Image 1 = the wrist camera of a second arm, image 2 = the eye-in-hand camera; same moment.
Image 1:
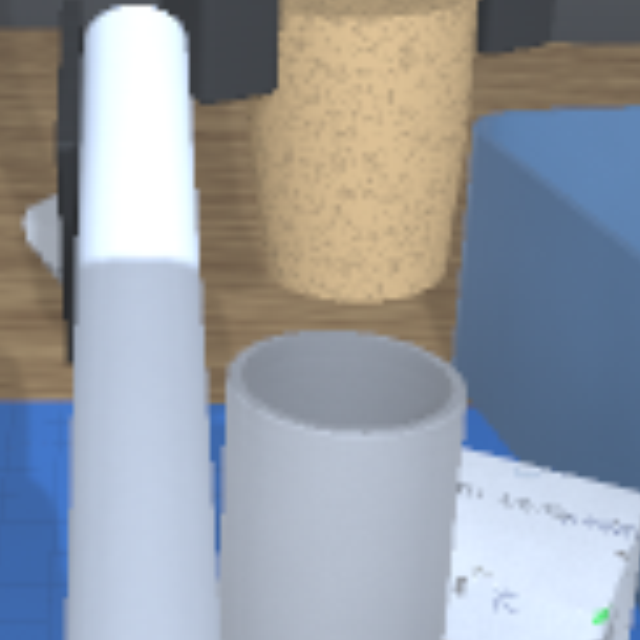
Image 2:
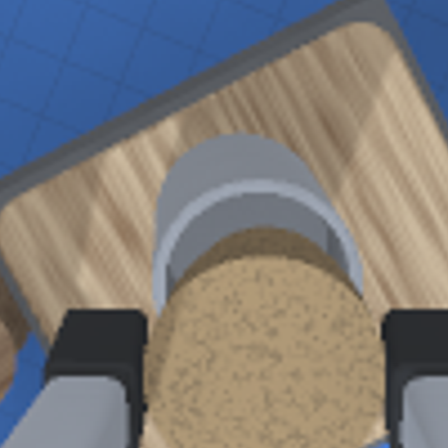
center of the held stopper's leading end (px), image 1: [354, 263]
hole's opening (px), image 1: [345, 378]
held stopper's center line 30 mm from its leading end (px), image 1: [357, 24]
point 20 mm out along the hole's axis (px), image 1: [356, 228]
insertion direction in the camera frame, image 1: [-0.01, 0.95, 0.32]
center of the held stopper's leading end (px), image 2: [265, 307]
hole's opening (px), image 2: [258, 284]
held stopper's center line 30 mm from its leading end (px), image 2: [264, 366]
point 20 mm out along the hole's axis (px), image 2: [266, 315]
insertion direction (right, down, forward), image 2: [-0.06, -0.08, 0.99]
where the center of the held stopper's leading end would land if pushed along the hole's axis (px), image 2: [258, 284]
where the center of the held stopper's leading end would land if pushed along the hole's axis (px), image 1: [346, 378]
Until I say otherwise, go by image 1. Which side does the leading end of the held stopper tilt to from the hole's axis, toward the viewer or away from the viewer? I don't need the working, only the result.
away
